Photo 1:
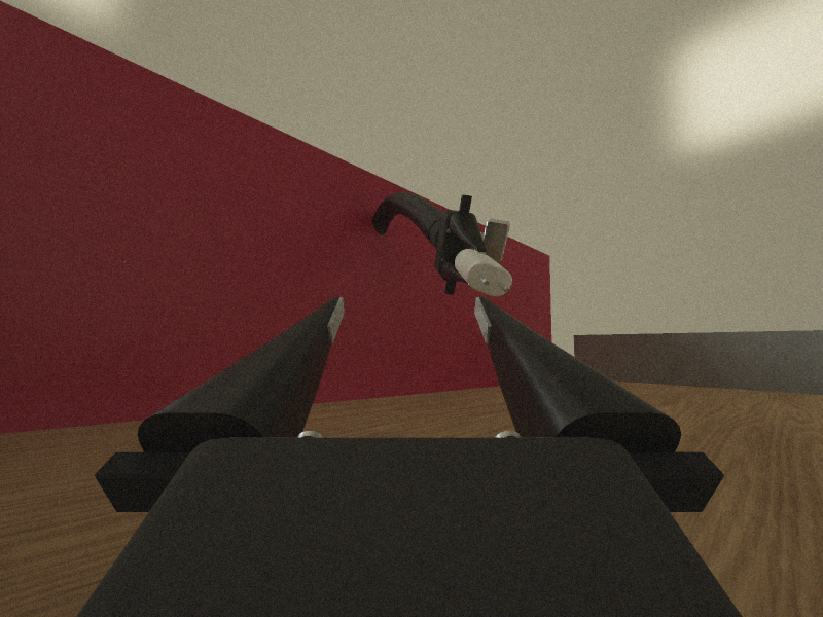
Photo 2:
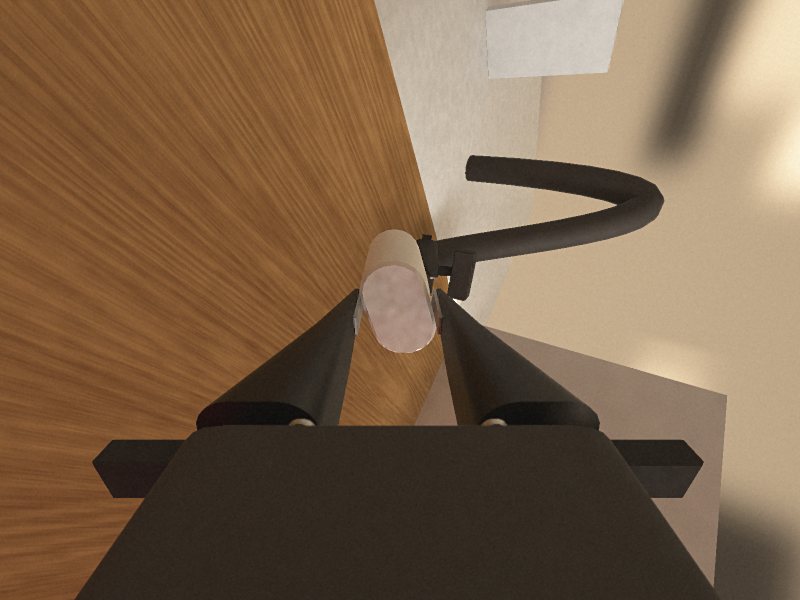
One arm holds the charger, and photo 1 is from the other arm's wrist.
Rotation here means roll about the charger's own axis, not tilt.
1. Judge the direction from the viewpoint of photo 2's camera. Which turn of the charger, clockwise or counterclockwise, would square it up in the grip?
Clockwise
